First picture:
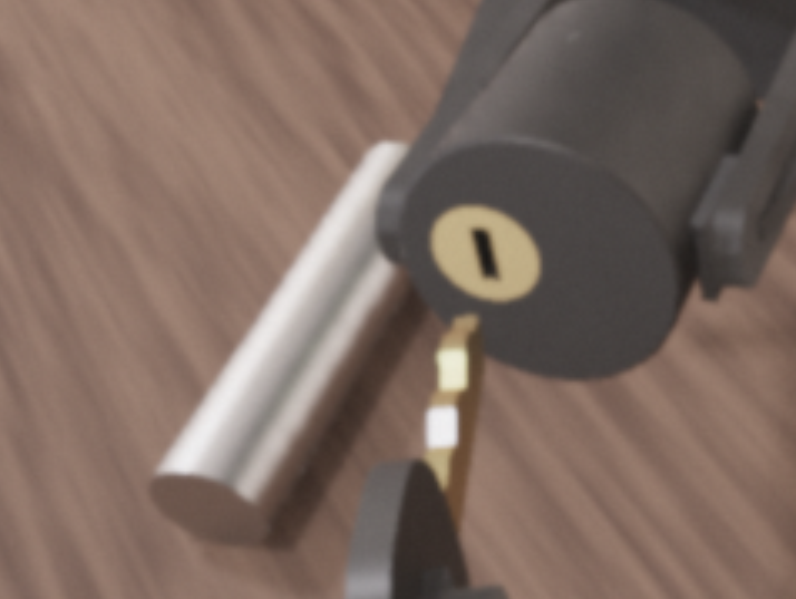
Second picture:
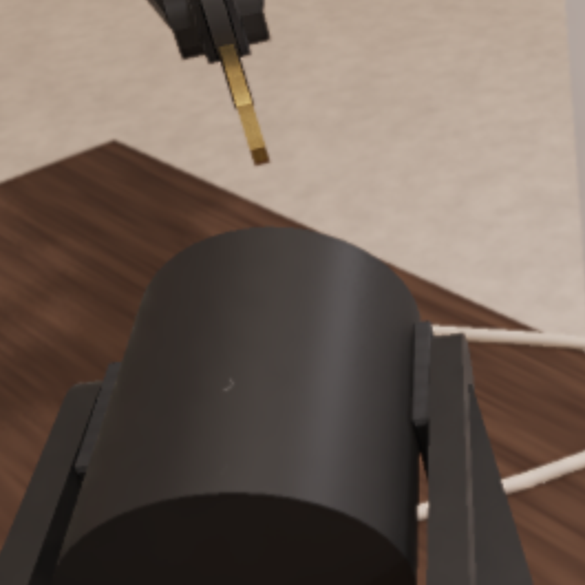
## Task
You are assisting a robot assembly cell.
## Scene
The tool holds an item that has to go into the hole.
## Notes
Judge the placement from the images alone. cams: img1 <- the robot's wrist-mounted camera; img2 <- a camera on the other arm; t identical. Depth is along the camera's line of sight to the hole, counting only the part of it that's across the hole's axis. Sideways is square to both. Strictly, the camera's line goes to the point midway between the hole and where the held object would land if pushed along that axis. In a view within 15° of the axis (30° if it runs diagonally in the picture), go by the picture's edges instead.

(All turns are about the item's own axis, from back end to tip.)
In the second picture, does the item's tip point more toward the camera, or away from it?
Toward
